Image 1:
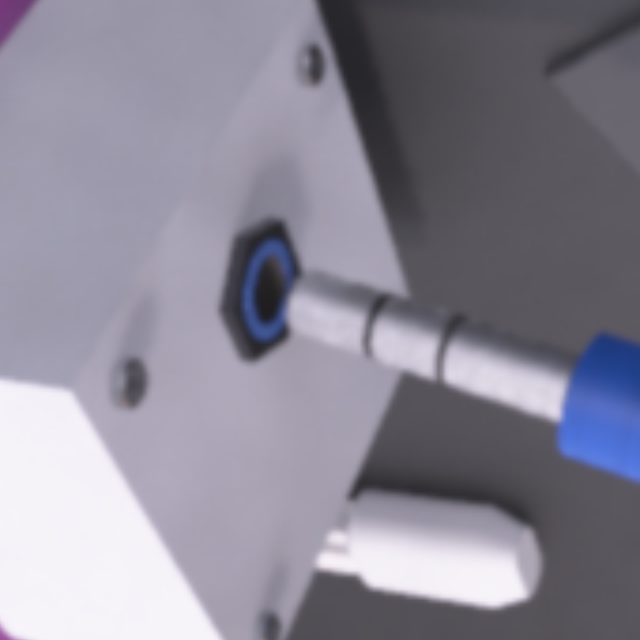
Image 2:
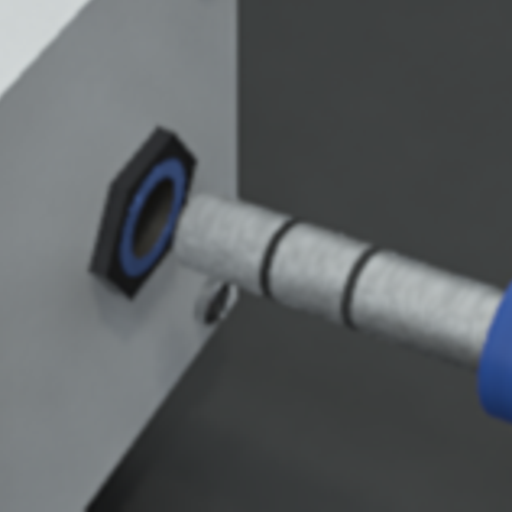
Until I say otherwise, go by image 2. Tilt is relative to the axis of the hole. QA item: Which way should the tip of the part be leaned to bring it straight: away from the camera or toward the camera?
The tip should be leaned 10° toward the camera.
